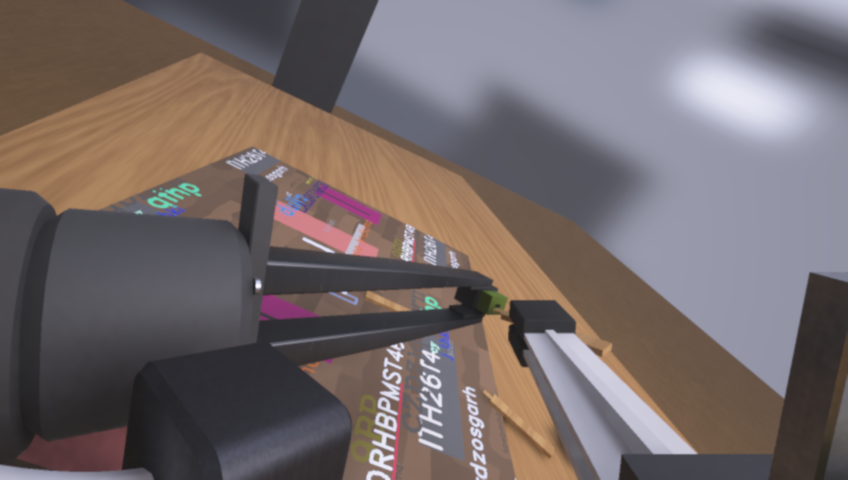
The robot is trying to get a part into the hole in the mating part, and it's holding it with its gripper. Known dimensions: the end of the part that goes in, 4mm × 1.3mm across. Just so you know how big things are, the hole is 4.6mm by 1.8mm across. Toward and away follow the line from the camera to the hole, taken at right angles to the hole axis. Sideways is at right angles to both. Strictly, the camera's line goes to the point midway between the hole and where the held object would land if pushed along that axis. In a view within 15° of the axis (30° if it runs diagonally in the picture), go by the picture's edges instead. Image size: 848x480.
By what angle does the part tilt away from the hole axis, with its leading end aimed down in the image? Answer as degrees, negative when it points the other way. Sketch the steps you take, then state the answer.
Leading end at (495, 309)
50 mm back along its center line: (596, 346)
If it were straight, that would be at (586, 364)
The difference has a component of 21.0 px up in the image
At about 2.49 px/mm, that's 21.0 / 2.49 = 8.4 mm
Its back end leans asin(8.4 / 50) = 10° that way, so its leading end points down in the image
Final answer: 10
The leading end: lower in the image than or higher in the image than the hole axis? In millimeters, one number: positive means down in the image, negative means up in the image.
2.3
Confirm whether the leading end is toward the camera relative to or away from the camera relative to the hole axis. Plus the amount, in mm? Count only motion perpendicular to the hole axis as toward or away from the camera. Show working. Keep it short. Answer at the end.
Leading end at (495, 309), hole at (497, 306)
Gap along the axis ≈ 1.2 mm
Pushed straight in, it lands at (493, 308)
Its miss has a component of 2.2 px toward the camera
Scale that way ≈ 1.17 px/mm
Offset = 2.2 / 1.17 = 1.9 mm
Final answer: 1.9 mm toward
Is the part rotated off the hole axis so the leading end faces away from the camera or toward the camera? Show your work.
If it were straight, the part would be seen about 55° from end-on
It's seen about 58° from end-on
Its back end leans 58 - 55 = 3° away from the camera, so its leading end points toward the camera
Final answer: toward
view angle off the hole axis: 55°
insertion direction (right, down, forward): [-0.59, -0.30, 0.75]
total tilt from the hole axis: 10°
